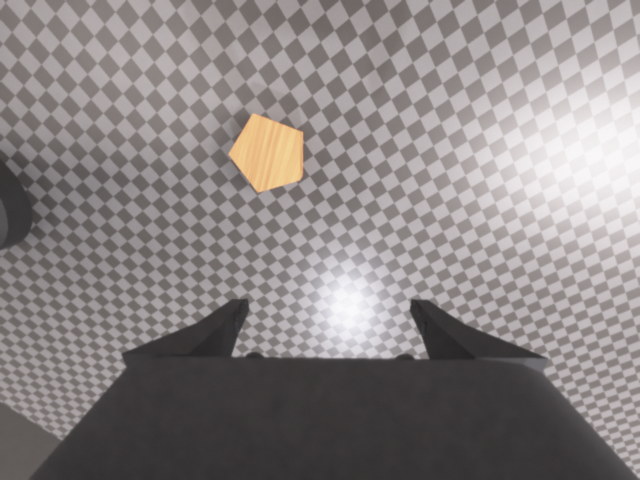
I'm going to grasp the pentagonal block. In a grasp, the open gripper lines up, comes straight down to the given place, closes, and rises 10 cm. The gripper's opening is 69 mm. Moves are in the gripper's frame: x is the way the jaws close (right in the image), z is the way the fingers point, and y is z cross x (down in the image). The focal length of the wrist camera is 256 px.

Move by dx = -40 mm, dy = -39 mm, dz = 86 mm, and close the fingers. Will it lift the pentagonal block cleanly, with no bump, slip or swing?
Yes
